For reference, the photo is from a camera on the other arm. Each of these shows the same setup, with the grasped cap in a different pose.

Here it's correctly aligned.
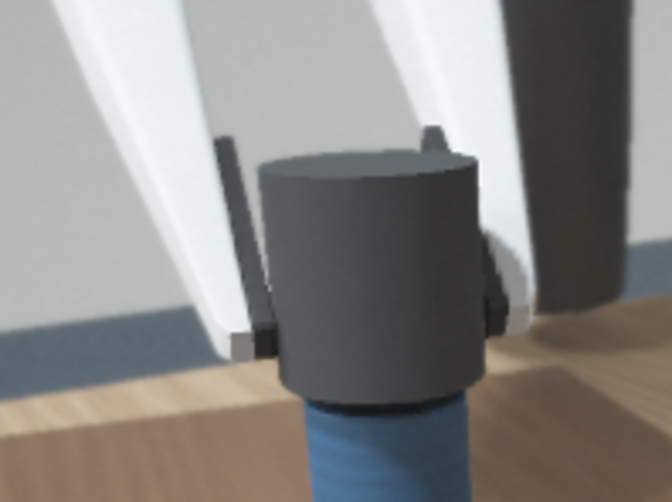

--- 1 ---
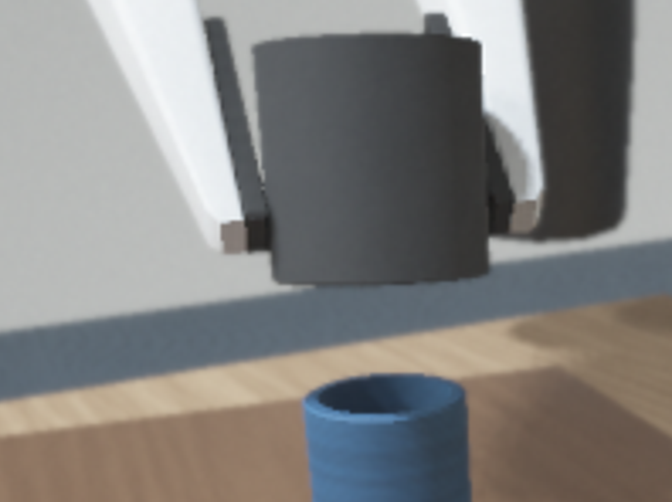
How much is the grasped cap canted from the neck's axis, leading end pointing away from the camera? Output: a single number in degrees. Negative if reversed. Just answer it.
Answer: -8
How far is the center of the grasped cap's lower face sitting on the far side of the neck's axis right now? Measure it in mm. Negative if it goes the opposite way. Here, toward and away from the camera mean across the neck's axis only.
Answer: -2.8

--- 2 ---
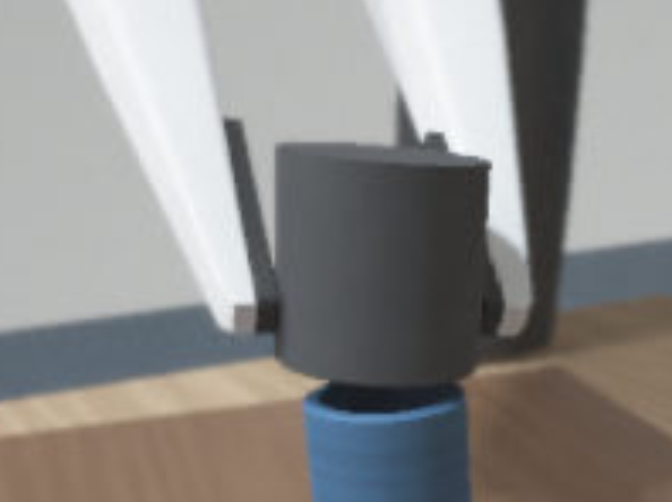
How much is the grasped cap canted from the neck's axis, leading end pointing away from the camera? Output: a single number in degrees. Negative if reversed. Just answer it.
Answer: -2
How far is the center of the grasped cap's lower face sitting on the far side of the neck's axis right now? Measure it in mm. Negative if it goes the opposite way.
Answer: 3.6

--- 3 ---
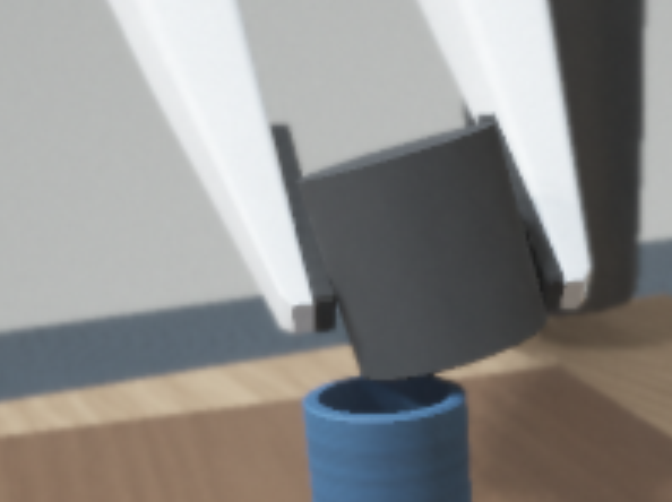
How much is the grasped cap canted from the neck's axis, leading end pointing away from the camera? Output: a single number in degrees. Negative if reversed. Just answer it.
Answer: -3
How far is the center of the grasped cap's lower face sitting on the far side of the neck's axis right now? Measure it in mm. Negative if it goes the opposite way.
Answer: 8.1

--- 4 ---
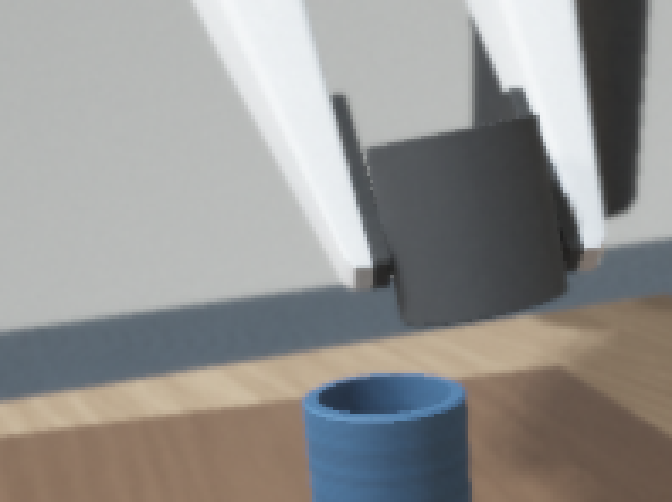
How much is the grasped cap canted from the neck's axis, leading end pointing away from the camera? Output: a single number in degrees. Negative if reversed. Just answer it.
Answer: -5
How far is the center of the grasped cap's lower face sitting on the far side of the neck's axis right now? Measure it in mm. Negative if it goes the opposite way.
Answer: 31.7

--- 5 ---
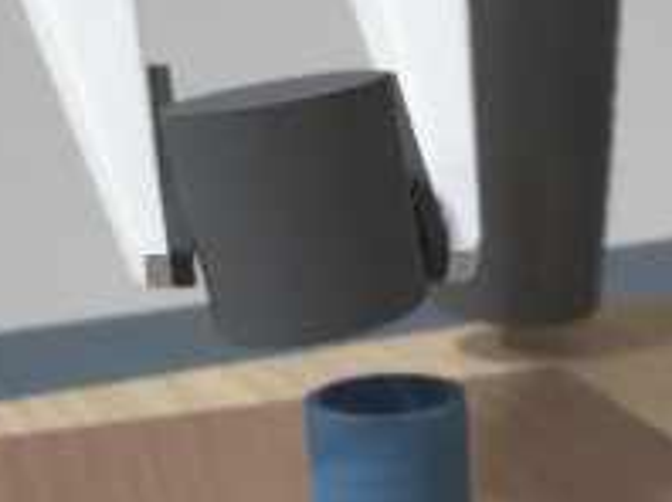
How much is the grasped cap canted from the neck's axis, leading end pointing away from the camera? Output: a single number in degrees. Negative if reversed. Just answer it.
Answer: 2
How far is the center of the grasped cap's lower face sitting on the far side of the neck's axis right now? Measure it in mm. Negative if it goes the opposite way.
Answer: -0.9

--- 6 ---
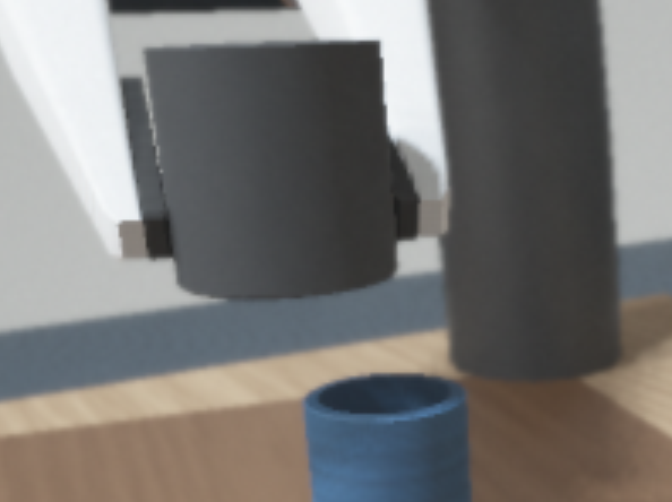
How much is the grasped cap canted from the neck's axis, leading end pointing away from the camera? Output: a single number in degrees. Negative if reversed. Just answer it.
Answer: -1
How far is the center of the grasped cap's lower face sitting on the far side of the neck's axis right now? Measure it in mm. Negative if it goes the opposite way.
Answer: -1.7

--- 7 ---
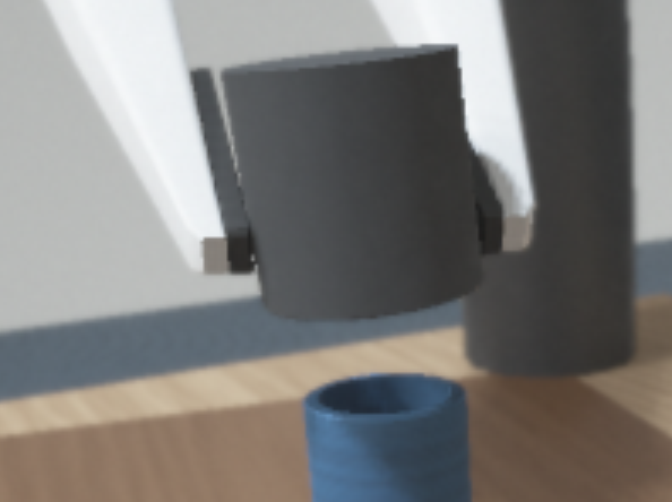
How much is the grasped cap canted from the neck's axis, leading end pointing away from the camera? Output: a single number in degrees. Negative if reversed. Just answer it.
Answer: 1
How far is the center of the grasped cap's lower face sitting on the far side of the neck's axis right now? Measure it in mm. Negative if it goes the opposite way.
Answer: -5.5
